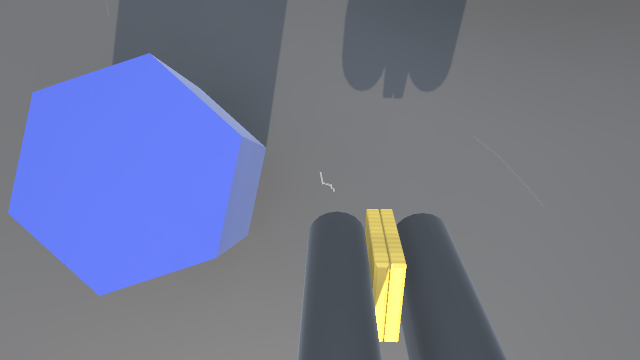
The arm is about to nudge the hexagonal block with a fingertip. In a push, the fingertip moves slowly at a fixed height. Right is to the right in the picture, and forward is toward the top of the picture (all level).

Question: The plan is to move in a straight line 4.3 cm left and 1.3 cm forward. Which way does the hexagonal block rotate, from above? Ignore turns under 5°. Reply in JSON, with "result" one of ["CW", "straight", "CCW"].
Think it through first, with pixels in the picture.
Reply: The push goes from (376, 243) to (164, 180).
In the picture, it goes mostly left.
The center of mass is at (157, 175). Projected to the push's height, it's at (139, 175).
The push's line passes through the center of mass.
Pushing left, through the center of mass, slides it with almost no turn.
Answer: {"result": "straight"}

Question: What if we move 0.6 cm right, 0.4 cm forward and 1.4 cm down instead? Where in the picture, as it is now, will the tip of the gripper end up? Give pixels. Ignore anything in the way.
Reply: (395, 219)

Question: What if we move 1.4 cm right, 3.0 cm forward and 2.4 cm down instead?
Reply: (422, 109)

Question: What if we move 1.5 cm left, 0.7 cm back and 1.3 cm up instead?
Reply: (294, 293)
